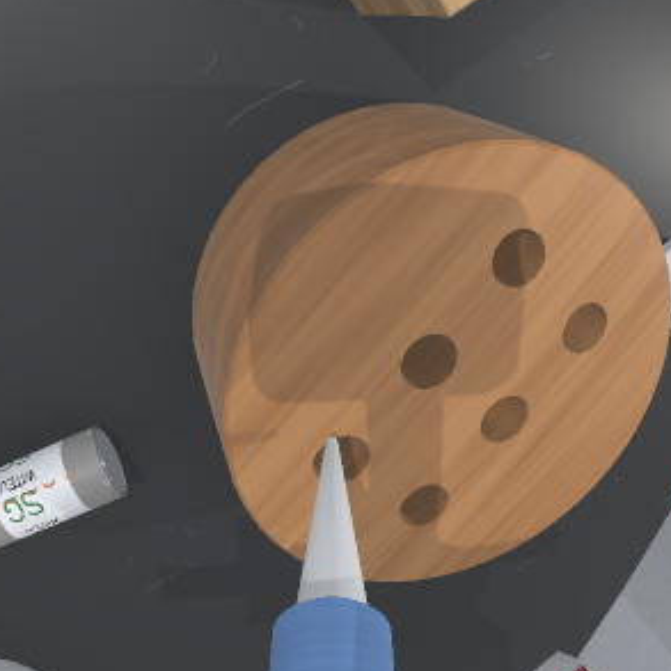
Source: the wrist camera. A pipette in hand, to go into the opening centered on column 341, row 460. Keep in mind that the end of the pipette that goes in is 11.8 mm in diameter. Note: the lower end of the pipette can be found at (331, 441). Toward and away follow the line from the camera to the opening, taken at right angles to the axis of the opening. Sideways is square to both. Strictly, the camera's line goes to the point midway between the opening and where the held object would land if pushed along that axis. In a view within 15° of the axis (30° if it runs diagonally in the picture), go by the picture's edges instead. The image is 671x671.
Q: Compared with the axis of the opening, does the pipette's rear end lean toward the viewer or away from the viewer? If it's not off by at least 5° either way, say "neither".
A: Toward
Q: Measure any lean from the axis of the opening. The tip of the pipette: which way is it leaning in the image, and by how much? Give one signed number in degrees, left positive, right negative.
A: -16°
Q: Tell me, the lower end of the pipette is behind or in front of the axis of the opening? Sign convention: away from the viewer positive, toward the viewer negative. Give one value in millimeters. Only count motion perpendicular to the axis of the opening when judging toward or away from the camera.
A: -10.9
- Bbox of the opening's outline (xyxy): [312, 435, 369, 484]
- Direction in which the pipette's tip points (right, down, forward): [0.00, -0.48, 0.87]
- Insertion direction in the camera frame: [-0.30, -0.47, 0.83]
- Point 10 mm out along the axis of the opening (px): (356, 488)
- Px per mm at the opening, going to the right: 4.5
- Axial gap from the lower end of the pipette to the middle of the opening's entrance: 5.8 mm
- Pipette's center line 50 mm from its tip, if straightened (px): (431, 625)
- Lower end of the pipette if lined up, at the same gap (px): (350, 476)
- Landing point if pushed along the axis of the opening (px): (323, 426)
